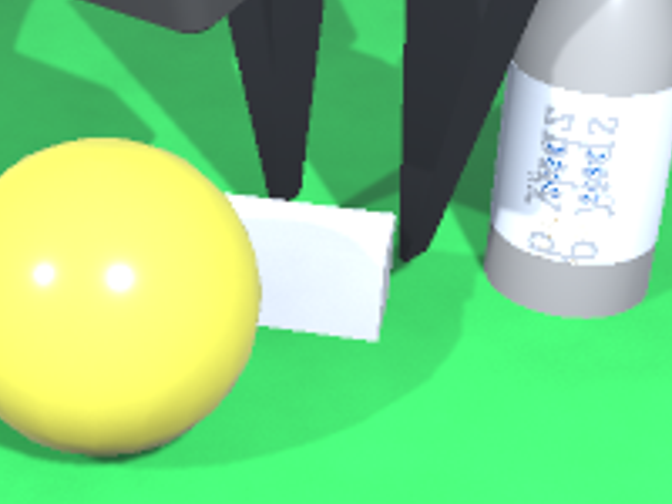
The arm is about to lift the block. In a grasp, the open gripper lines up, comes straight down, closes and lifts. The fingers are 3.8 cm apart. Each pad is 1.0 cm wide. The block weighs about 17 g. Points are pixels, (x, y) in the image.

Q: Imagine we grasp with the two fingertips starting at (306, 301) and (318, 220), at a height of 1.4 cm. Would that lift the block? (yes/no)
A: yes
